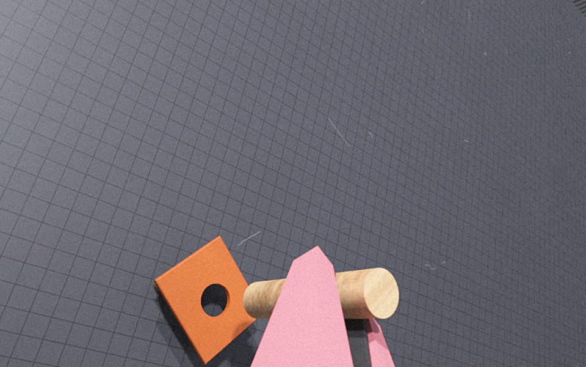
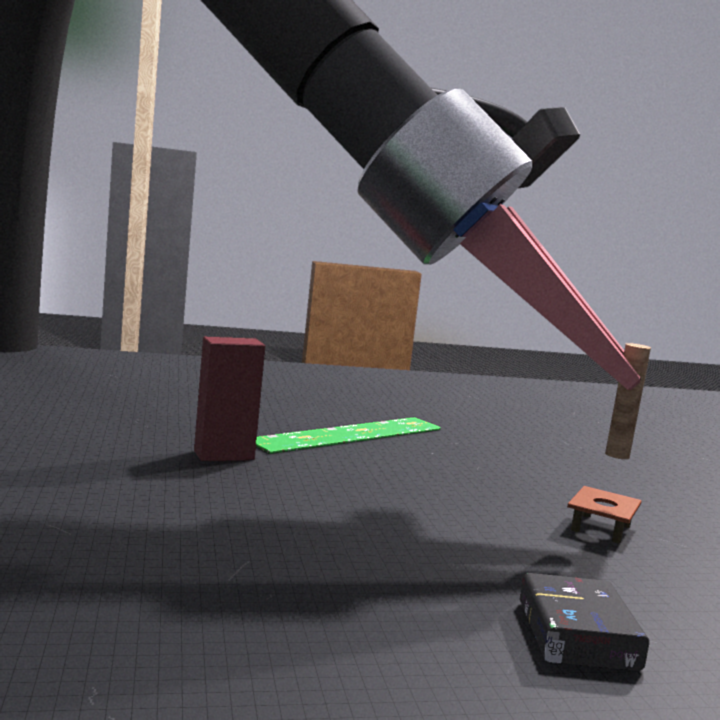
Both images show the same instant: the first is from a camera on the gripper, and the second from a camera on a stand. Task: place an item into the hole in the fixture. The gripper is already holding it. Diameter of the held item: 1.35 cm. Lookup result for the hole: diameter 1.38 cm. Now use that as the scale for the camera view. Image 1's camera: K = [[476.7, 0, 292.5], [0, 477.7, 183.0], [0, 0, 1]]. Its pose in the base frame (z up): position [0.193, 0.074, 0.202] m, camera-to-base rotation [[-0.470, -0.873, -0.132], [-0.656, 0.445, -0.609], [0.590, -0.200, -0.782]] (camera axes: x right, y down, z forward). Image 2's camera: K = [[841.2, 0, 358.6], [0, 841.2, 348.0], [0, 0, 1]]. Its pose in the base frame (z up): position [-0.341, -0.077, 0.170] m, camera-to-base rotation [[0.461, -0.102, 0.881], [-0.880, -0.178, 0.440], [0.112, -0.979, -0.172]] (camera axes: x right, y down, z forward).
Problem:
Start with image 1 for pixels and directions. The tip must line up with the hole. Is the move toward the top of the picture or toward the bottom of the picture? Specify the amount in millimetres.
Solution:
0 mm

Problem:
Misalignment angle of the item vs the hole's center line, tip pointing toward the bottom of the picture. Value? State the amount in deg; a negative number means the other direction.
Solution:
1.3

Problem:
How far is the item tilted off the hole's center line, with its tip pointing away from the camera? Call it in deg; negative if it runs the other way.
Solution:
-0.1

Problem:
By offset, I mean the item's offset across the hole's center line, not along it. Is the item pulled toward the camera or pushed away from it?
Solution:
pushed

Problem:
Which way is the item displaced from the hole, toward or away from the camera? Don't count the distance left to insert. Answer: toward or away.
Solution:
away
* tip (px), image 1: x=258, y=300
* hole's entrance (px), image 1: x=215, y=300
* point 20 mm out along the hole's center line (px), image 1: x=239, y=299
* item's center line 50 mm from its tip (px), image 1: x=348, y=294
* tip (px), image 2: x=617, y=455
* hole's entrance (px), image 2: x=605, y=502
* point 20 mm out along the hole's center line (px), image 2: x=611, y=469
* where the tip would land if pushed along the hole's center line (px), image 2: x=608, y=504
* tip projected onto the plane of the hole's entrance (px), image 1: x=222, y=300

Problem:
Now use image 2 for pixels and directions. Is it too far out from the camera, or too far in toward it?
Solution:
Too far in toward the camera, 2 mm.

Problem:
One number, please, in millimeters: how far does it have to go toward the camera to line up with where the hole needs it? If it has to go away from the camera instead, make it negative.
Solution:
-2 mm
